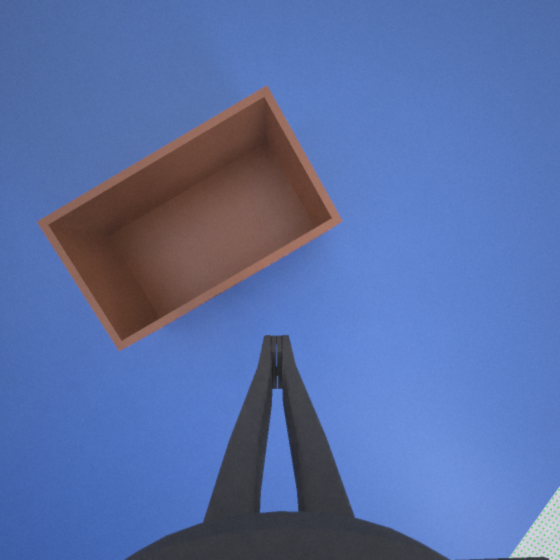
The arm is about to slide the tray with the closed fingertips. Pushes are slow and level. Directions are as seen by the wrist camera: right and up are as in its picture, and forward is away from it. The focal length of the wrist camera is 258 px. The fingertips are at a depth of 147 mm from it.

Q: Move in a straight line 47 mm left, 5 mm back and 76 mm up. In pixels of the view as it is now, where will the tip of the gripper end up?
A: (191, 216)

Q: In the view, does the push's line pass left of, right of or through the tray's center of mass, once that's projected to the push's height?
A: Through it

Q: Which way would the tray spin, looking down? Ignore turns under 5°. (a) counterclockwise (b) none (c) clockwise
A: b
